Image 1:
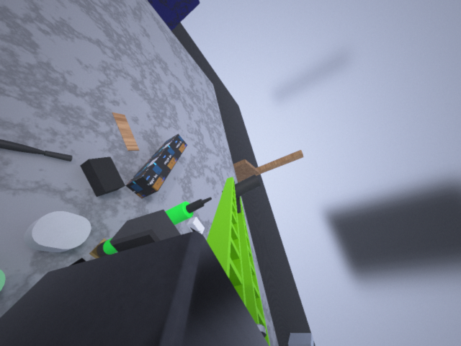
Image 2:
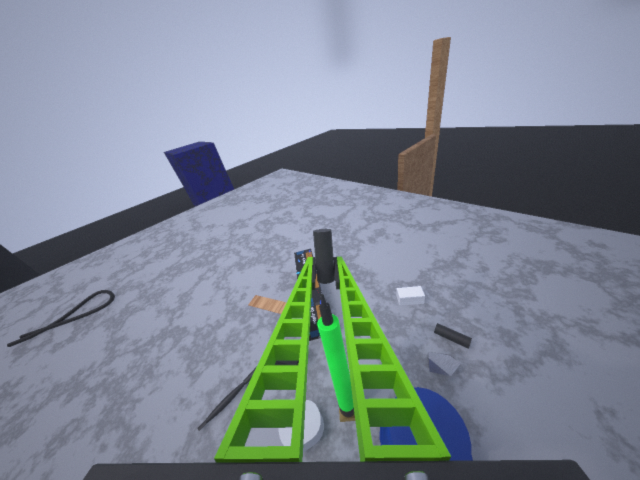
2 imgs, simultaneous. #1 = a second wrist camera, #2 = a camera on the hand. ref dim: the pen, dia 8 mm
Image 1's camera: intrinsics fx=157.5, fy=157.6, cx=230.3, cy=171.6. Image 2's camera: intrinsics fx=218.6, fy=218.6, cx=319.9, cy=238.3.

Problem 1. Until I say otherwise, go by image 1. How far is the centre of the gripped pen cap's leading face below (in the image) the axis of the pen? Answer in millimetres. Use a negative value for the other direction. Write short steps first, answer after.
Leading end at (224, 196), pen at (211, 198)
Gap along the axis ≈ 10.7 mm
Pushed straight on, it lands at (214, 201)
Its miss has a component of 4.6 px toward the bottom of the picture
Scale that way ≈ 1.15 px/mm
Offset = 4.6 / 1.15 = 4.0 mm
So: 4.0
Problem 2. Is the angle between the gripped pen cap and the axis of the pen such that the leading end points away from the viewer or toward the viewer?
toward
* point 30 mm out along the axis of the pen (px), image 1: (241, 183)
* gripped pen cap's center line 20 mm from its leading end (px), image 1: (245, 186)
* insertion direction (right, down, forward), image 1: [-0.87, 0.44, 0.21]
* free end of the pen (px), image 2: (321, 294)
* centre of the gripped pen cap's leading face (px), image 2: (326, 280)
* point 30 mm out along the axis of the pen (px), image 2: (312, 255)
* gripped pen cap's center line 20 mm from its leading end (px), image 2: (323, 249)
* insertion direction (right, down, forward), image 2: [0.18, 0.89, 0.42]
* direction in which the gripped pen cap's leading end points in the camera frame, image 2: [0.08, 0.98, 0.21]
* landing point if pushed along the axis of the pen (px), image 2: (328, 293)
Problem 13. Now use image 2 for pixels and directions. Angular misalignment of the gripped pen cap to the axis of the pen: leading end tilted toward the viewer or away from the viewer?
toward
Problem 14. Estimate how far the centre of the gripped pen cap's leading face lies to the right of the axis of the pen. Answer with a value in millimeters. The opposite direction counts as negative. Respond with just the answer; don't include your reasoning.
4.8
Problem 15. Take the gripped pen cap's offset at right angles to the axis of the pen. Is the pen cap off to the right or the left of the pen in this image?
The right
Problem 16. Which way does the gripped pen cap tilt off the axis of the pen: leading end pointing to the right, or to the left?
left
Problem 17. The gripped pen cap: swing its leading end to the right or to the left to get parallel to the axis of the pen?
right
